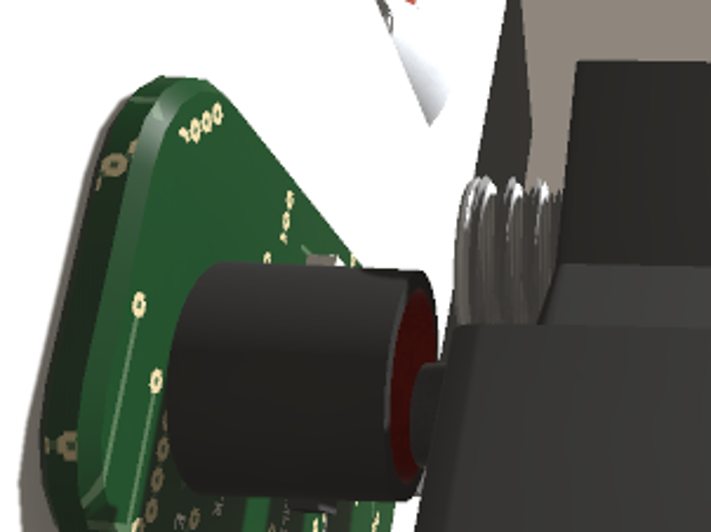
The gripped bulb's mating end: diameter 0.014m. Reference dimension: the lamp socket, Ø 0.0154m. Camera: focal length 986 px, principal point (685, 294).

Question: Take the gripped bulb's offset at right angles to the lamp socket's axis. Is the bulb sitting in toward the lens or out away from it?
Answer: out
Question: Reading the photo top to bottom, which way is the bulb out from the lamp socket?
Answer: Toward the top
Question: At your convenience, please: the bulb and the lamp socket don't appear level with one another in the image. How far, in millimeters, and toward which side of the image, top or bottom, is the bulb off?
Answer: Toward the top, 10.5 mm
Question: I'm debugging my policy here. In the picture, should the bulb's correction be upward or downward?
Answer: Downward
